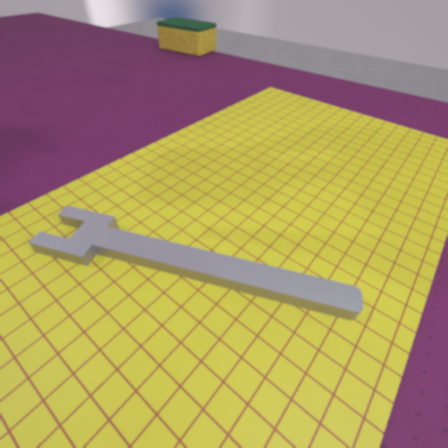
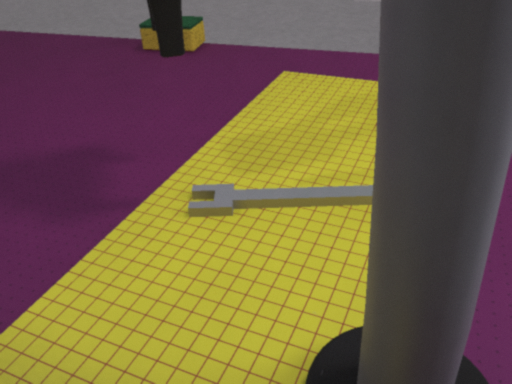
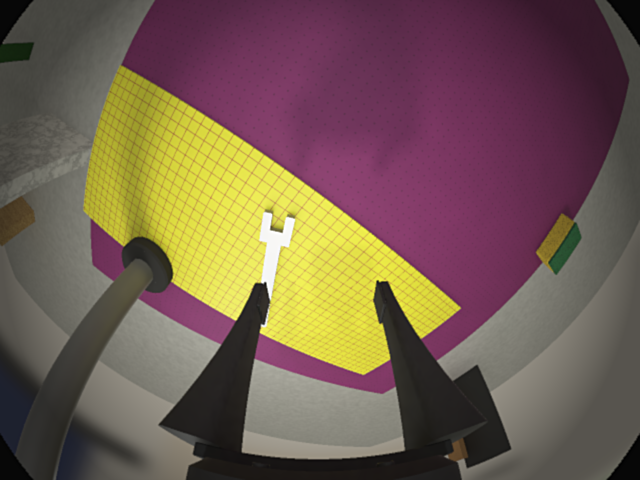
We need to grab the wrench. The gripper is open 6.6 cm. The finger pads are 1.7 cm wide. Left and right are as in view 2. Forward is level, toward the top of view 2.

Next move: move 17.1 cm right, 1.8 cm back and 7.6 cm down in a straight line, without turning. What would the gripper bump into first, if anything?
Nothing
